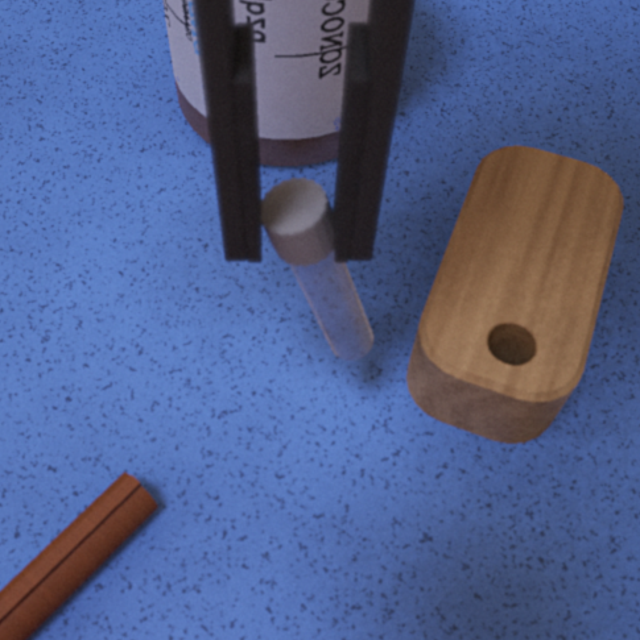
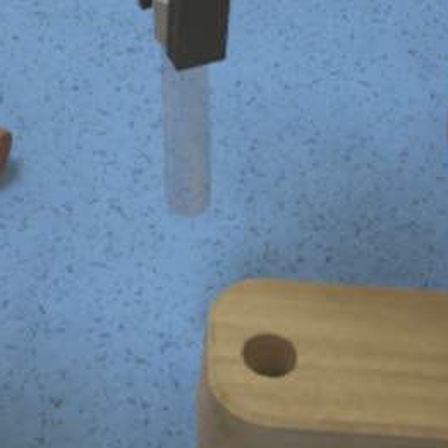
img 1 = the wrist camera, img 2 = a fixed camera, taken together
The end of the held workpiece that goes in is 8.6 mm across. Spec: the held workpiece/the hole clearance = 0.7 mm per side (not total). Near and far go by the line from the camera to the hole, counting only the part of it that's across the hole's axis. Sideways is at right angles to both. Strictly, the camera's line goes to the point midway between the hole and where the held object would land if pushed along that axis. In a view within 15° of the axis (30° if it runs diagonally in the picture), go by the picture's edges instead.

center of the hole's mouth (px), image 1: [512, 343]
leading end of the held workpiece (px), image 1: [352, 343]
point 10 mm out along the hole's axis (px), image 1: [524, 317]
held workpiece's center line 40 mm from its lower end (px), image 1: [301, 225]
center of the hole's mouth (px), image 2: [270, 354]
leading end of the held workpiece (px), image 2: [188, 205]
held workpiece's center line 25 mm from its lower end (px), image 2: [185, 90]
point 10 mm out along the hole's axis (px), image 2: [276, 318]
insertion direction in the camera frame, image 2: [-0.05, 0.71, 0.70]
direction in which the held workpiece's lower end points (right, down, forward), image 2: [0.05, 0.87, 0.50]
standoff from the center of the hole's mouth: 5.8 mm
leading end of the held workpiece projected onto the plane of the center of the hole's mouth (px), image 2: [185, 226]
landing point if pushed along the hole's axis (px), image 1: [351, 357]
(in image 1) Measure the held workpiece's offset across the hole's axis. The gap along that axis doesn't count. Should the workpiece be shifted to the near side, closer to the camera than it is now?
No
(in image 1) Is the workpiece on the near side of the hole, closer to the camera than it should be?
Yes
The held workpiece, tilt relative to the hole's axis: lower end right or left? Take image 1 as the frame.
right
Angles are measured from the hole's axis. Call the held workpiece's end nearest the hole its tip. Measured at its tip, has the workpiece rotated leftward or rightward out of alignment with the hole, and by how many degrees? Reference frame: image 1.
Rightward, 14°
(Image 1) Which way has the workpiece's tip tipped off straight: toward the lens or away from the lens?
Away from the lens, by 6°.
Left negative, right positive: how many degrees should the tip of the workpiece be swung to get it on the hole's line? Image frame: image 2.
-8°
